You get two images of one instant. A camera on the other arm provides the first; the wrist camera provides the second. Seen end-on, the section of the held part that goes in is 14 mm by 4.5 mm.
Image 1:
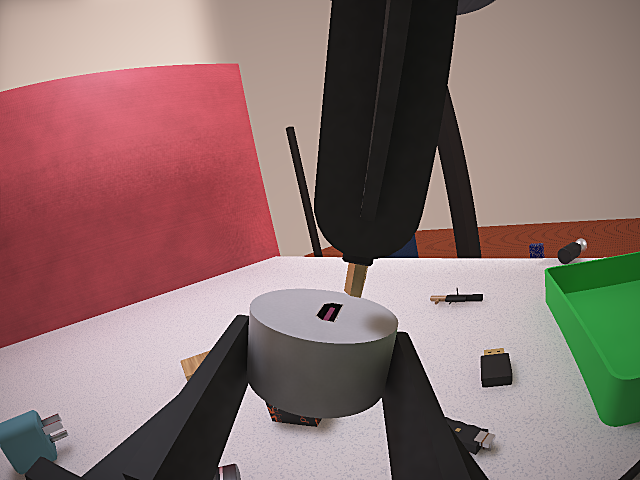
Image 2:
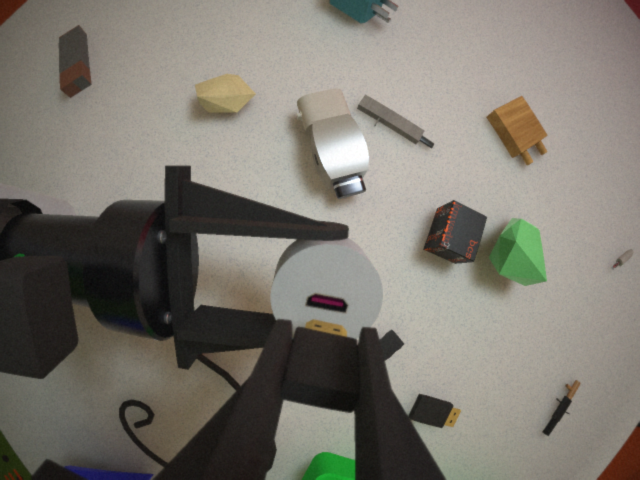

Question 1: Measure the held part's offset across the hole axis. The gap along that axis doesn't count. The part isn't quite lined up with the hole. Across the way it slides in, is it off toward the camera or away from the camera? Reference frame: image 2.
away
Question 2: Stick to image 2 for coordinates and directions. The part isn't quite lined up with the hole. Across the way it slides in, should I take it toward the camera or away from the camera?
toward
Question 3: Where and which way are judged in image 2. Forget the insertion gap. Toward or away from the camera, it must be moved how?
Toward the camera
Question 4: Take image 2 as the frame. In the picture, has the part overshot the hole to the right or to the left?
It has overshot to the left.
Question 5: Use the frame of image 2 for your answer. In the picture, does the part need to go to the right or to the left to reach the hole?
It needs to go to the right.
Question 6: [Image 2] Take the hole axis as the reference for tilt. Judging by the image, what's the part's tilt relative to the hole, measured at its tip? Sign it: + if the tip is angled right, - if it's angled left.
7°
